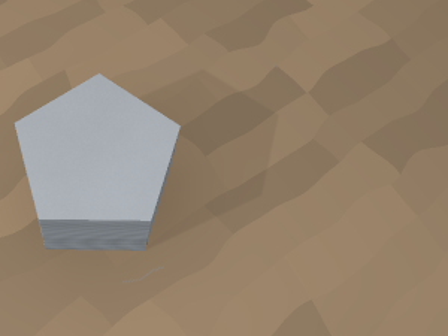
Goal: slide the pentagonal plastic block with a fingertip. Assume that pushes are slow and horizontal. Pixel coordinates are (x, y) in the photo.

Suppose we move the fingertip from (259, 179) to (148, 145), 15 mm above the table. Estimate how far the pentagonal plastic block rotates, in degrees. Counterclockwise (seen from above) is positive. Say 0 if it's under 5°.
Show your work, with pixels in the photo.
In the photo, it goes mostly left.
The center of mass is at (97, 168).
The push's line passes above the center of mass.
Pushing left, above the center of mass, turns it counterclockwise.
Answer: 18
